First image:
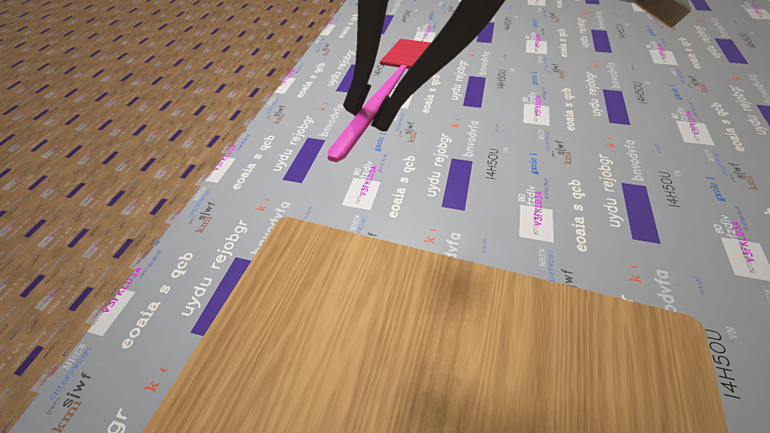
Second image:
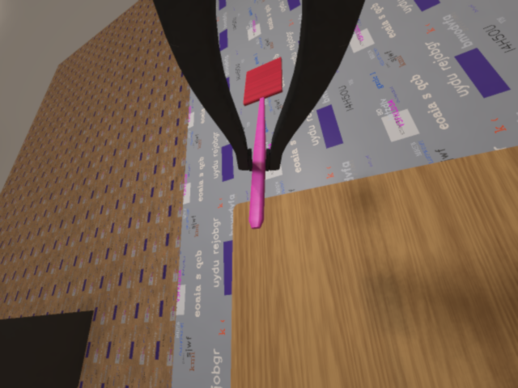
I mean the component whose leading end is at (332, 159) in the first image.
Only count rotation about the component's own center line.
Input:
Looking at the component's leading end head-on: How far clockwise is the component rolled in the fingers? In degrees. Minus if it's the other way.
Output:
-25

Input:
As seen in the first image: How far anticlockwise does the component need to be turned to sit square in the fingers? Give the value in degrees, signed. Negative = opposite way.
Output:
-25

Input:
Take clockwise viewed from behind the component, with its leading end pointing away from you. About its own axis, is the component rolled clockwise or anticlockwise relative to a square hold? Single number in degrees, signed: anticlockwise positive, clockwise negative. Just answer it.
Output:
-25

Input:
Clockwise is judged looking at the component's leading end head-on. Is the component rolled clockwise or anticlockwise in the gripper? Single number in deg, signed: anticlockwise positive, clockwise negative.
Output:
25
